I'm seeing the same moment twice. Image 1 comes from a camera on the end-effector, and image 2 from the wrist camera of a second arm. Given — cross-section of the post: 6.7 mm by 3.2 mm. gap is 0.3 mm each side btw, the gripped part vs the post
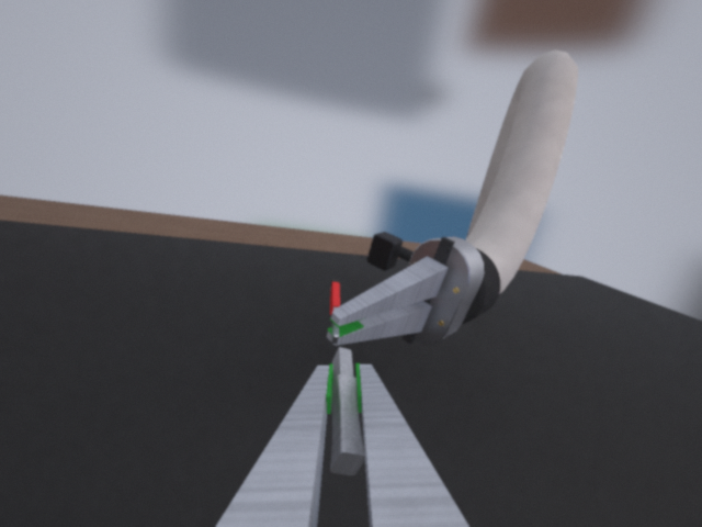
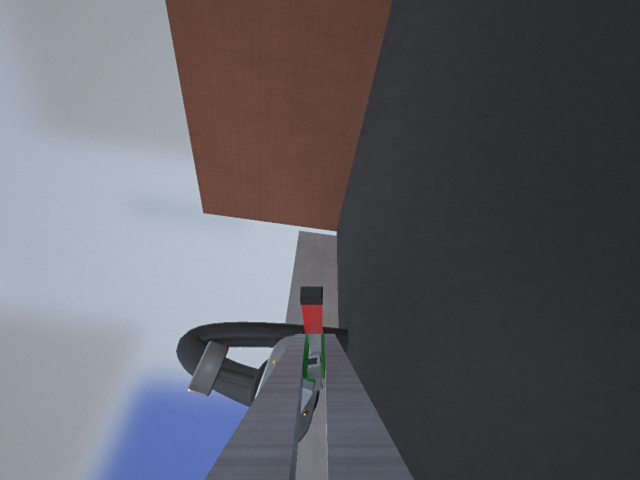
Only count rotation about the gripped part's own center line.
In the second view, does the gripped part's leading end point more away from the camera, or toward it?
Toward
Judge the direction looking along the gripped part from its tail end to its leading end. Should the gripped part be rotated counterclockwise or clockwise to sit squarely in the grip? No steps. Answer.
Counterclockwise
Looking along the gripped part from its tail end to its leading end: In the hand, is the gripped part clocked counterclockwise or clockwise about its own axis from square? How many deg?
Clockwise, 23 deg
